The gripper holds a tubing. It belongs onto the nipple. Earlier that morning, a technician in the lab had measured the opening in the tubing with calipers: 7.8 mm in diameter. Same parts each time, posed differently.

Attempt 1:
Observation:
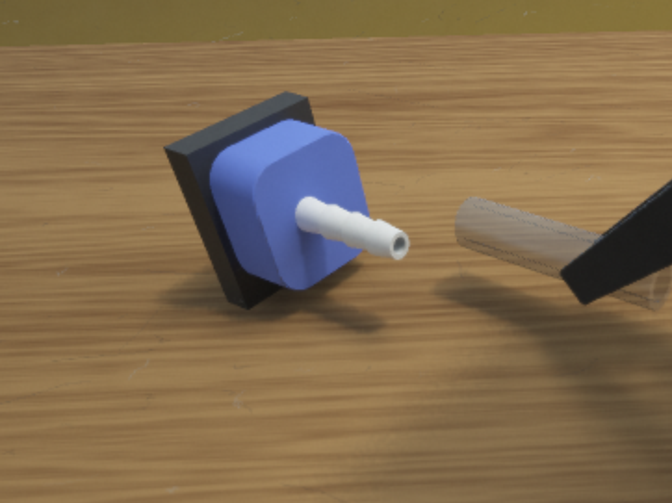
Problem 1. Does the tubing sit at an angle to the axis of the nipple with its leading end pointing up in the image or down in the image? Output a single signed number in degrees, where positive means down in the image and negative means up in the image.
0
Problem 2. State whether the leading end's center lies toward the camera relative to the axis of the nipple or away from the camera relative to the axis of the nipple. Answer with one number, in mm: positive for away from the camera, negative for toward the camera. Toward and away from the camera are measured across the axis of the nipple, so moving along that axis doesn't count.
+20.3
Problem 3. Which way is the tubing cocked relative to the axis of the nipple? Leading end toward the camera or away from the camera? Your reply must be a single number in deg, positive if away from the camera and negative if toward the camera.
0
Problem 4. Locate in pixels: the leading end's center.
[469, 222]
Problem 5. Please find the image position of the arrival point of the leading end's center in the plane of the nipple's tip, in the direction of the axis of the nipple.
[466, 221]

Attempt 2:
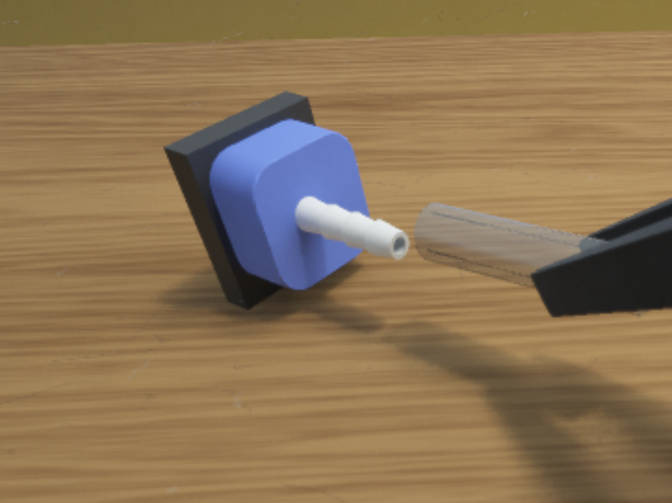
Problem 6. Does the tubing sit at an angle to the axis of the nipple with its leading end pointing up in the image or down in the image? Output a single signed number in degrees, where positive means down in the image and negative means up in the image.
+4
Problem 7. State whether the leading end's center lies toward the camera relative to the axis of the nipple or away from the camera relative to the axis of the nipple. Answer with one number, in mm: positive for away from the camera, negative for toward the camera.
-0.3
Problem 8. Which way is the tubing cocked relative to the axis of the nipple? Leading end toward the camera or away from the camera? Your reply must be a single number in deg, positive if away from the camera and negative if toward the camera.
+3
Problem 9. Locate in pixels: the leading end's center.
[432, 232]
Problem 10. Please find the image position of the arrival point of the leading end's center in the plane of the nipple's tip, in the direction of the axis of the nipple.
[404, 223]

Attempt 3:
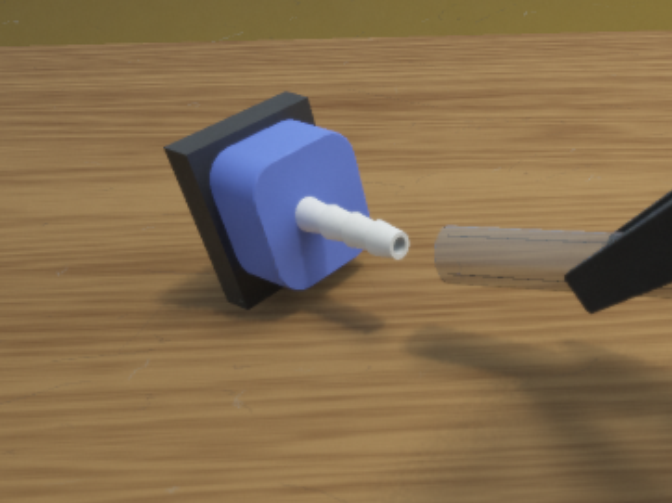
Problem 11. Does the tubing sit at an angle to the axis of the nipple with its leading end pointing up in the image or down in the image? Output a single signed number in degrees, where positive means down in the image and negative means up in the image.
+14
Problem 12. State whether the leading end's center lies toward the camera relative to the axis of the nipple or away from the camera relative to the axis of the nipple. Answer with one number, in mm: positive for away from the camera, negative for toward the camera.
+1.1
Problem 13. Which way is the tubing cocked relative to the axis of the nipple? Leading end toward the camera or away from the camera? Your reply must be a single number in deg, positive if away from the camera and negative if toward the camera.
-5
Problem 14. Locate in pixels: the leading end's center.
[448, 255]
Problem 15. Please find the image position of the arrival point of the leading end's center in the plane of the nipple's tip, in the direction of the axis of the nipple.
[404, 240]

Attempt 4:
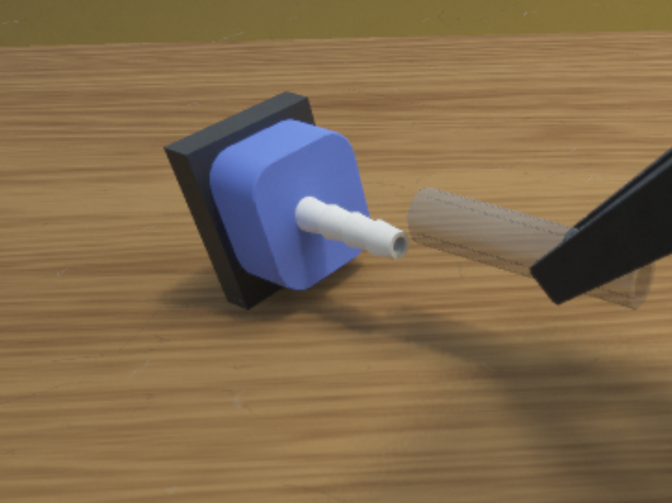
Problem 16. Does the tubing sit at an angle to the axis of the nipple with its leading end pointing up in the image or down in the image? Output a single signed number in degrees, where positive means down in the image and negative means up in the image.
+2
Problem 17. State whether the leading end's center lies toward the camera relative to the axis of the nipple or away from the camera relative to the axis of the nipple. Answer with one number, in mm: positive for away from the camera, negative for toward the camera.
+1.3
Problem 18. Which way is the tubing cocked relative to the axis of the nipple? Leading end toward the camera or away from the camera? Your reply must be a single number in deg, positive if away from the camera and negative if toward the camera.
-5
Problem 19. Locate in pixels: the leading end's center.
[423, 215]
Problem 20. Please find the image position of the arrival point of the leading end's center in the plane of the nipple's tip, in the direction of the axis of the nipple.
[412, 212]

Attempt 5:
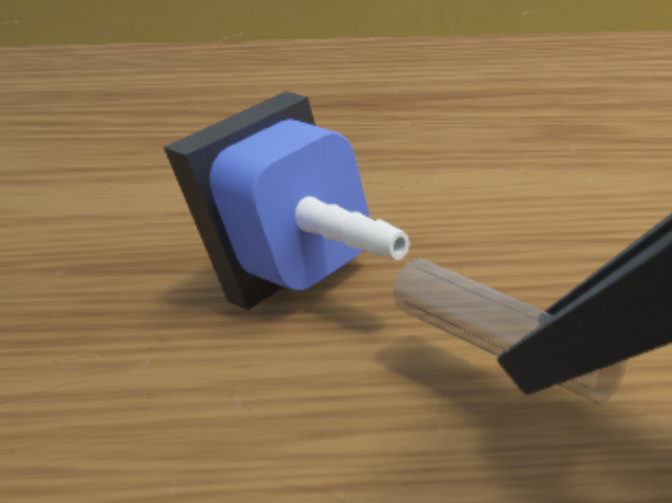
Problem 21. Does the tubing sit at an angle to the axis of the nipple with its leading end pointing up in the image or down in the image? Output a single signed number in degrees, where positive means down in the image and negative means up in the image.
-3
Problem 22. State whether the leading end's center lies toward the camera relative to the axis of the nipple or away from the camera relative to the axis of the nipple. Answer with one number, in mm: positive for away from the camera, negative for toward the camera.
-0.6
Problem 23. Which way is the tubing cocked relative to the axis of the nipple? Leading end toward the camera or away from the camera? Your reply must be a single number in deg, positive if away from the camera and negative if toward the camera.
+4
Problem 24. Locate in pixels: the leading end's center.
[413, 286]
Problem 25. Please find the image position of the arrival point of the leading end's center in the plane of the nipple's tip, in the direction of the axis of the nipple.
[388, 277]

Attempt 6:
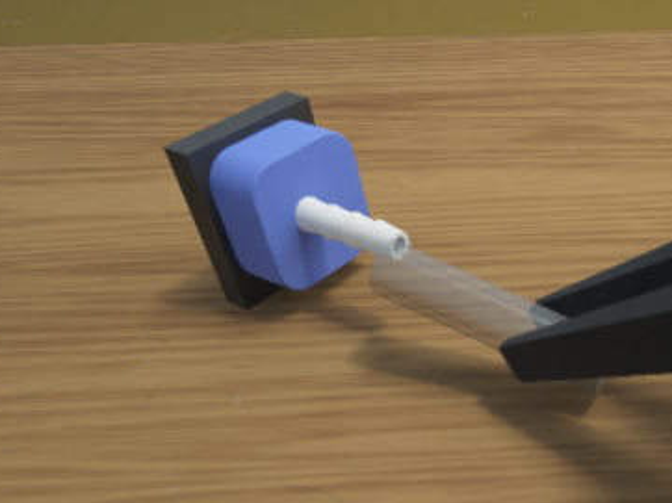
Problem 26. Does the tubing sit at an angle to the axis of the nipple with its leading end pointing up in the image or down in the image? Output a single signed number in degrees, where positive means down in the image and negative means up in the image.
-5
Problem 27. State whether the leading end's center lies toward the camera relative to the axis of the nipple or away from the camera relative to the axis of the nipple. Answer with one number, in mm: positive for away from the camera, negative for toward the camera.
-5.8
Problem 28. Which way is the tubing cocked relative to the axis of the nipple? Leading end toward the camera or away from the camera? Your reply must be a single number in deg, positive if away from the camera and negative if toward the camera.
-16
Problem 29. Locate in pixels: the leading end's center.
[384, 266]
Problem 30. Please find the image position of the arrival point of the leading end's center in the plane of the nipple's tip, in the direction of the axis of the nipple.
[374, 263]
